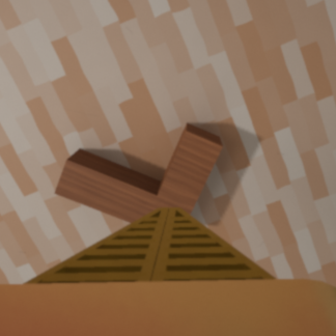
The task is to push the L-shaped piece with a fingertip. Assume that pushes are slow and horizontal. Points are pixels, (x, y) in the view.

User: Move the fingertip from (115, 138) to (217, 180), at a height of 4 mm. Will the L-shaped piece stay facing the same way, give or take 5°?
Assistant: No
